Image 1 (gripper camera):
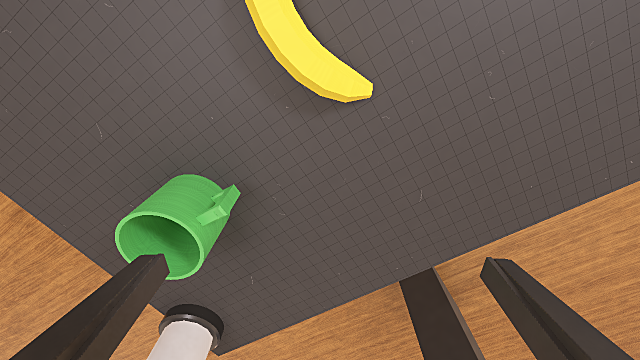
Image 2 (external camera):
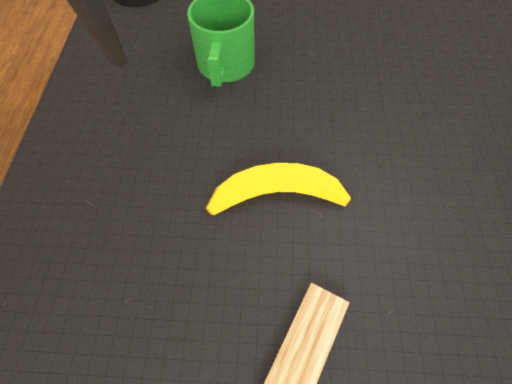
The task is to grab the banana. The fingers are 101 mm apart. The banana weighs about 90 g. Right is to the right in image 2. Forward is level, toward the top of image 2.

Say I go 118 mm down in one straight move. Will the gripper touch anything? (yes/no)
no
